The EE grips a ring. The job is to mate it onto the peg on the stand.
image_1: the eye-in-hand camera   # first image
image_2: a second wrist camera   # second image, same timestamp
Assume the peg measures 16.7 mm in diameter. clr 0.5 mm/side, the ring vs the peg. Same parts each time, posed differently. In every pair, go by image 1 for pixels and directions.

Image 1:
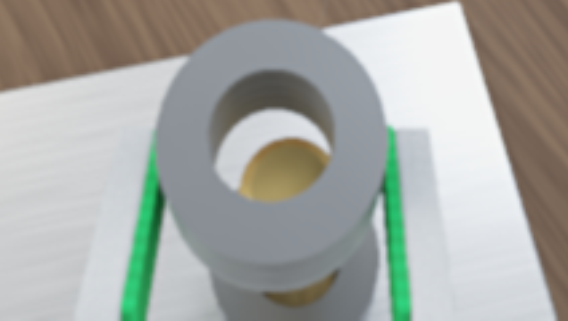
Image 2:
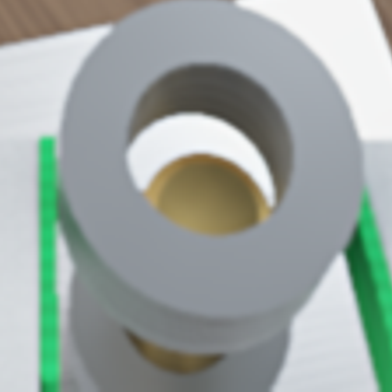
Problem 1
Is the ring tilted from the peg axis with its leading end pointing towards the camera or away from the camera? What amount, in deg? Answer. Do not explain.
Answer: 0°

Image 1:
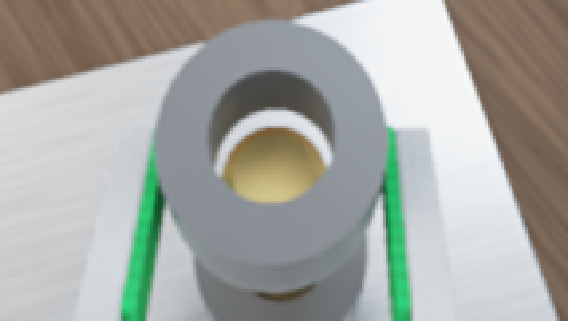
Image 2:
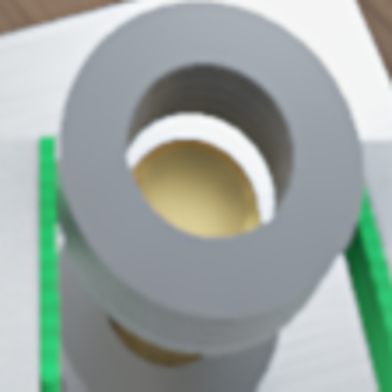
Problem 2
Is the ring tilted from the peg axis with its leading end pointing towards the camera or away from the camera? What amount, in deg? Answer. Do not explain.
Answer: 0°

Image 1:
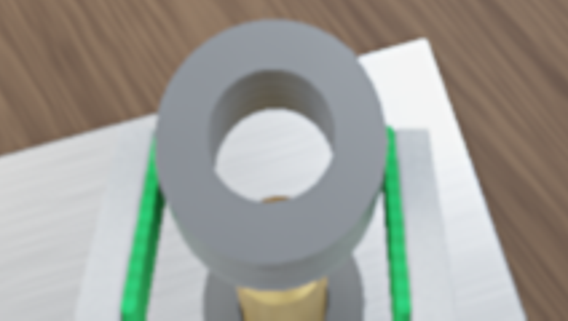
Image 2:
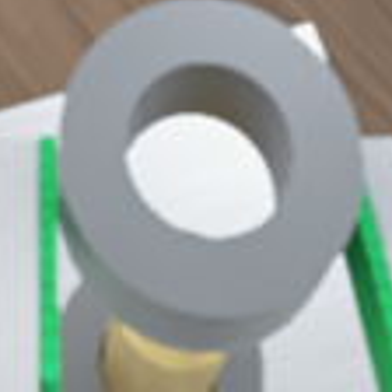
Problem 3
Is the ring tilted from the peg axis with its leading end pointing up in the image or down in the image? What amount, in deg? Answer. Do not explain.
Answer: 0°
